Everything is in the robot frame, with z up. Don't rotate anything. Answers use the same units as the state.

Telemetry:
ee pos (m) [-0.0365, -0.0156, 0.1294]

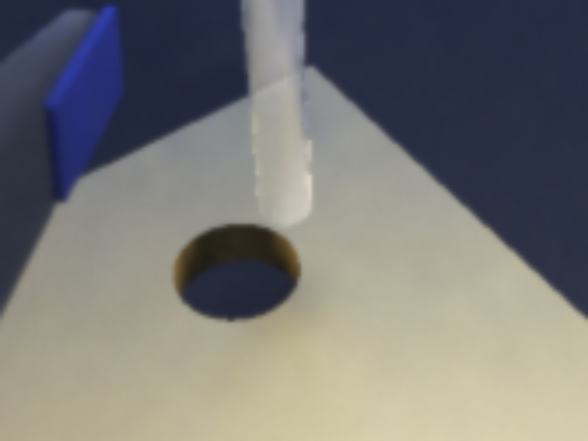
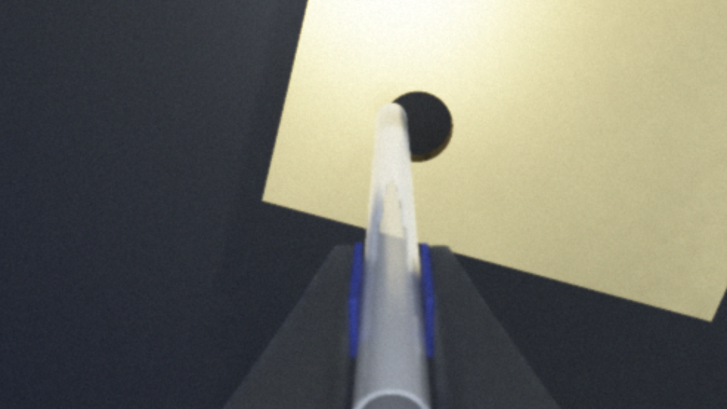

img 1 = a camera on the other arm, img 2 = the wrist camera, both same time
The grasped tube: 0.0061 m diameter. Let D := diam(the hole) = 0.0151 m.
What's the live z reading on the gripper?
0.1294
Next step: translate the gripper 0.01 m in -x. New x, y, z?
[-0.0465, -0.0156, 0.1294]
